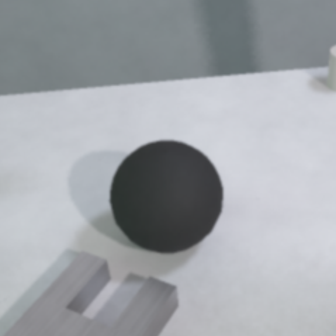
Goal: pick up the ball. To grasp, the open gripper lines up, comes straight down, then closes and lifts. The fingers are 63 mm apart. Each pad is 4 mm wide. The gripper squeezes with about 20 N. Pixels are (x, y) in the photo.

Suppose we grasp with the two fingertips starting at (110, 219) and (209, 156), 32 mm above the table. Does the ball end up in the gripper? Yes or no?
Yes
